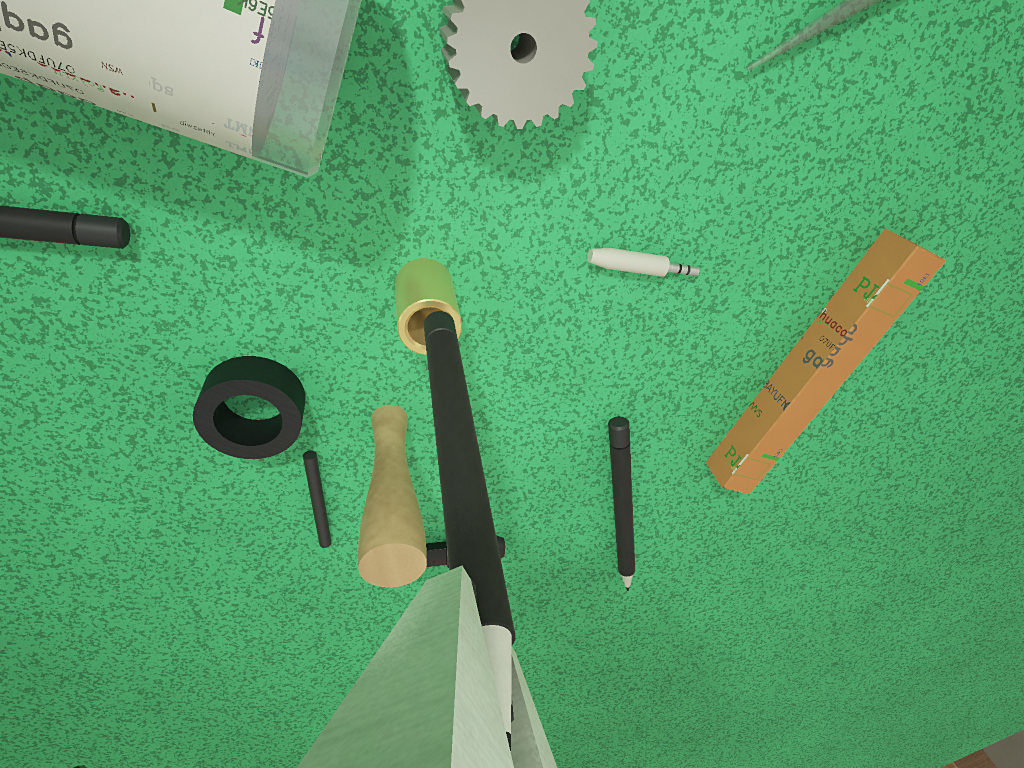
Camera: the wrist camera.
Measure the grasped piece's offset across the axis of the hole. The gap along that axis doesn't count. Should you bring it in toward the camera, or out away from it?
Out away from it

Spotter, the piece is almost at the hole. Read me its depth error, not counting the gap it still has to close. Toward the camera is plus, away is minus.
+5.5 mm

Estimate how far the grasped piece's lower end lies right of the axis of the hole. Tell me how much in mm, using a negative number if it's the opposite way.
2.8

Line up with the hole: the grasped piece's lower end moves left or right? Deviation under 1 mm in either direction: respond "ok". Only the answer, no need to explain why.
Left

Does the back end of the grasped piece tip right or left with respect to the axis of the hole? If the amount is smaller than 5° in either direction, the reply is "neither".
neither

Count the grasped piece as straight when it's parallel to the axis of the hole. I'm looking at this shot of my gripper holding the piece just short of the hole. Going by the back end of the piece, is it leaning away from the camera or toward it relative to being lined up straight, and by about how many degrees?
Toward the camera, 2°
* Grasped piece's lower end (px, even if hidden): (438, 323)
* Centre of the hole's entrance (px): (430, 328)
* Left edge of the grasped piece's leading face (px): (427, 324)
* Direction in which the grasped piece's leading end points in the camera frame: [-0.17, -0.55, 0.82]

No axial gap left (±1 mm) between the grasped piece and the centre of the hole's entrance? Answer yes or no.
No
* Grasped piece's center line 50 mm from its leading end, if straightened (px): (456, 432)
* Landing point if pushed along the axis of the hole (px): (437, 311)
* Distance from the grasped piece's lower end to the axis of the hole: 6.2 mm
